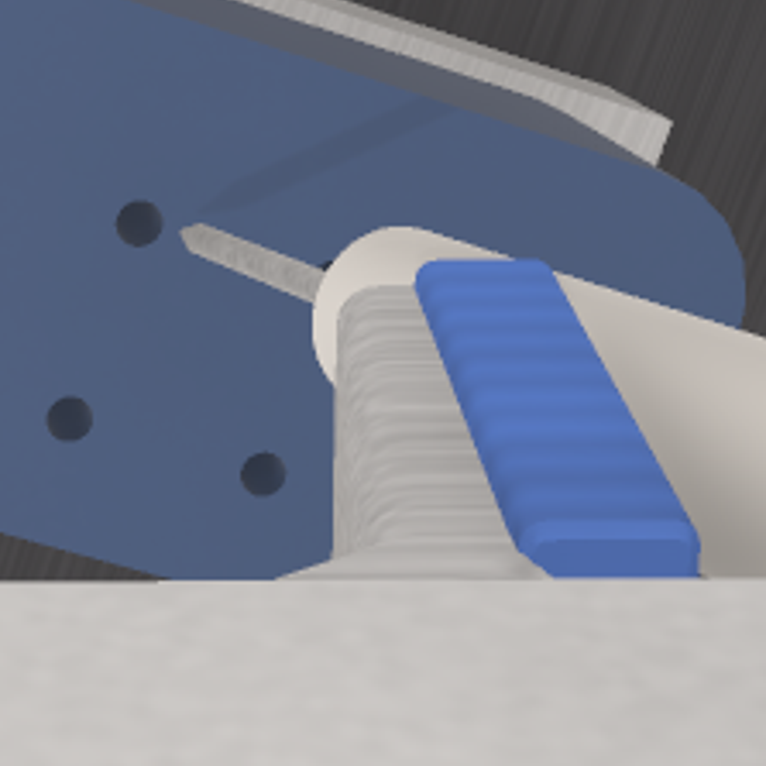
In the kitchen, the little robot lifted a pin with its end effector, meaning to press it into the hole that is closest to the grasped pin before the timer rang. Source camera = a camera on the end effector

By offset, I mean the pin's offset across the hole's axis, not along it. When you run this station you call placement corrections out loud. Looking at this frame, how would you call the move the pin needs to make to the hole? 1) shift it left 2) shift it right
1

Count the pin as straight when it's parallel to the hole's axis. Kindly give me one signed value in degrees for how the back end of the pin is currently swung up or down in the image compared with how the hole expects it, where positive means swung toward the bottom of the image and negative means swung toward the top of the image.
-6.1°

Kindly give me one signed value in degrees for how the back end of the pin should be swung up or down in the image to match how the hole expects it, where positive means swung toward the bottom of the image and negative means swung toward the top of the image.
+6.1°

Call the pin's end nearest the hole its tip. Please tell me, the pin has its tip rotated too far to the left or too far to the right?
Too far to the left.

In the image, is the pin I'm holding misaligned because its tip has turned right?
No
